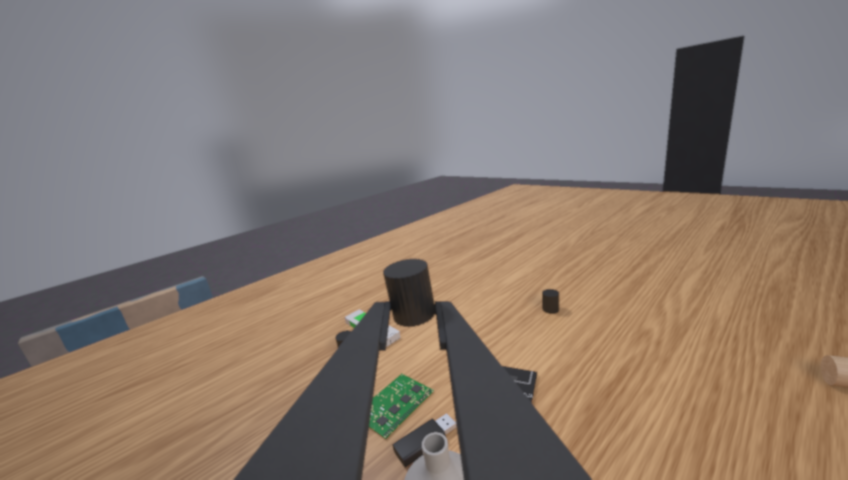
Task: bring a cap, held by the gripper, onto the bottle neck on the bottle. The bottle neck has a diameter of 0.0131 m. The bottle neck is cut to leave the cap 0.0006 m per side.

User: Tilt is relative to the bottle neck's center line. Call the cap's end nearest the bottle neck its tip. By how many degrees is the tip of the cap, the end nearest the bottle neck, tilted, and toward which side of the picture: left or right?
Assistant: 2° to the right

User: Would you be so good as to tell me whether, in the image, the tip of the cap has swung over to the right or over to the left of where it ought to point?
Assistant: It has swung 2° over to the right.
